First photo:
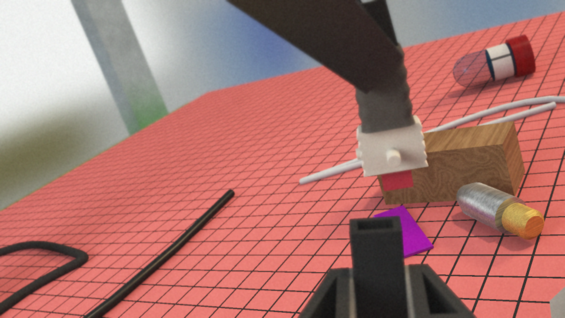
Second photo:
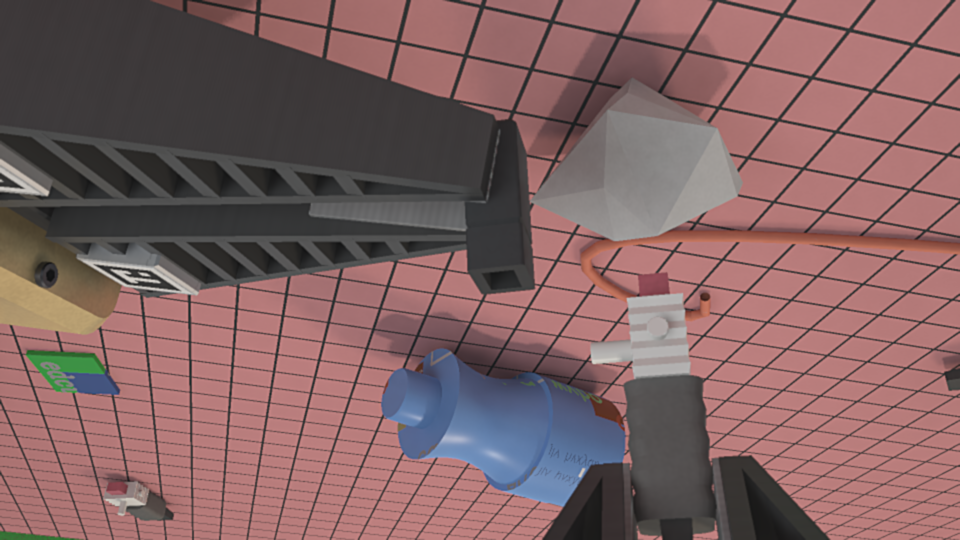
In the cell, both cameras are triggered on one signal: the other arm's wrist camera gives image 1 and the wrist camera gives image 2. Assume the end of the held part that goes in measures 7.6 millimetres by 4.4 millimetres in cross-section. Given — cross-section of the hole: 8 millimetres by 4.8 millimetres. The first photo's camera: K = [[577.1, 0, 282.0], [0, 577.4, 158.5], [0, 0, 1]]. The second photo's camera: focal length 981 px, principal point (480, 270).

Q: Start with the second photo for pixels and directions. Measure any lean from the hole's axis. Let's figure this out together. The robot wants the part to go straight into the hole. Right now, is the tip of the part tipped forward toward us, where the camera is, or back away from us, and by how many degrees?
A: Back away from us, 5 degrees.
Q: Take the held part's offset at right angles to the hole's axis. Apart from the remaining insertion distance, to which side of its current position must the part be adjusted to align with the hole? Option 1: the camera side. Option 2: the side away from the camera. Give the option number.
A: 1
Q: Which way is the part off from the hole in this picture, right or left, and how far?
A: Right, 22 mm
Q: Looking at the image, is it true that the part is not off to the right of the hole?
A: No
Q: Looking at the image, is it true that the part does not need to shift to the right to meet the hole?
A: Yes
